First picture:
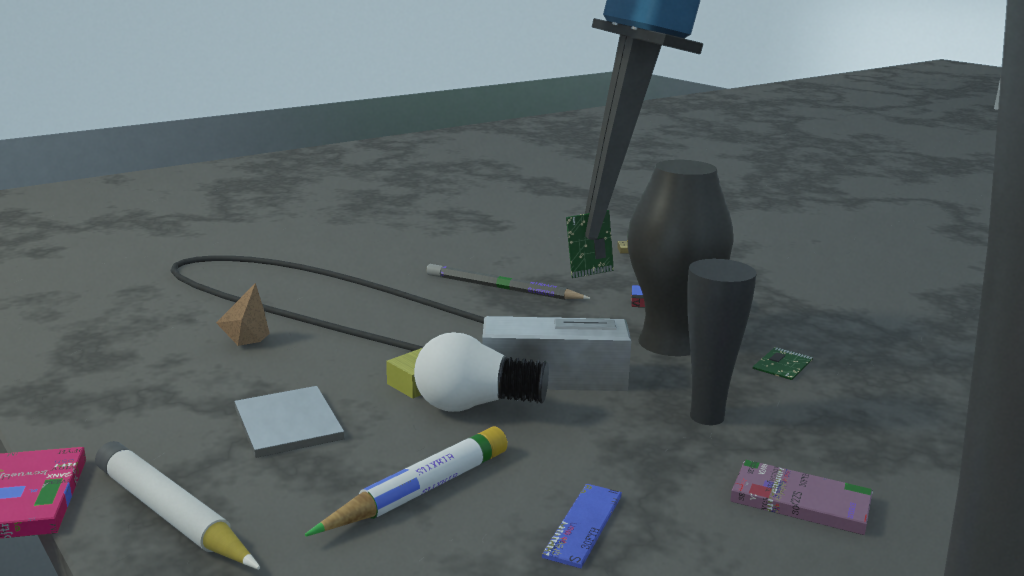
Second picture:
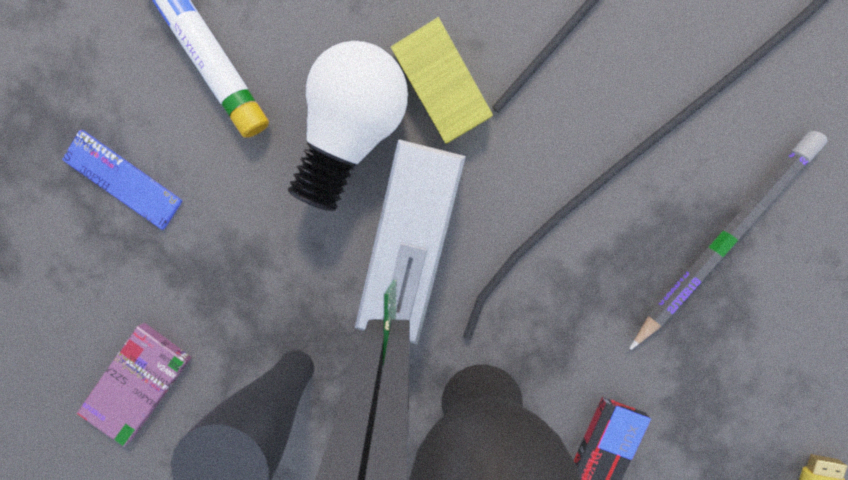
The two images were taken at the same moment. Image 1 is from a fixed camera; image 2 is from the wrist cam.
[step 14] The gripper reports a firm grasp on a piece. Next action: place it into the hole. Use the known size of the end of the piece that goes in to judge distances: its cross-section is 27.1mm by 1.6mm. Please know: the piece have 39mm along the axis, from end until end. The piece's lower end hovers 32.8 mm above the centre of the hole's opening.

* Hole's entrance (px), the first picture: (585,322)
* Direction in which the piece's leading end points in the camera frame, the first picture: [0.11, 0.93, 0.35]
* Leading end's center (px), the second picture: (394,313)
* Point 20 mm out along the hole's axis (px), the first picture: (586,293)
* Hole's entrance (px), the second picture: (404,285)
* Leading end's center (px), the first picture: (592,274)
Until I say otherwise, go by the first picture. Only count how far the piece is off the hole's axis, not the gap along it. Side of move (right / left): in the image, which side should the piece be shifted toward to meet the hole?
Left
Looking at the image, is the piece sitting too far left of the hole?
No
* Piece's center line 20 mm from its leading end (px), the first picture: (590,243)
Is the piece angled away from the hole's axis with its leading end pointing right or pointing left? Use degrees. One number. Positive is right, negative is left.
7.3
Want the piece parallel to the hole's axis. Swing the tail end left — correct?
No
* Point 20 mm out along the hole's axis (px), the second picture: (399,297)
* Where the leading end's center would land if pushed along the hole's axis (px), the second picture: (402,291)
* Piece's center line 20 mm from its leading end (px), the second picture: (390,323)
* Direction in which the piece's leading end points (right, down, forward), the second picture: [0.00, -0.02, 1.00]
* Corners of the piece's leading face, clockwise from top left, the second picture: (392,279), (396,279), (396,346), (392,346)
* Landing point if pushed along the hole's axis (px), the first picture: (590,322)
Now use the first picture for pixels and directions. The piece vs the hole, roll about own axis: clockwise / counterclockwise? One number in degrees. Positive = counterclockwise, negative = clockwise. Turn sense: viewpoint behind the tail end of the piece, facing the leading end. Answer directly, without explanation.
13.3
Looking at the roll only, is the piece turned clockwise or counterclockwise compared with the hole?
Counterclockwise
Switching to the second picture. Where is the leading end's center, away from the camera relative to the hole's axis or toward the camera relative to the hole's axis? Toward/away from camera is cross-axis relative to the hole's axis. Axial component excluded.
Away
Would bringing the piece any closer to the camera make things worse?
No
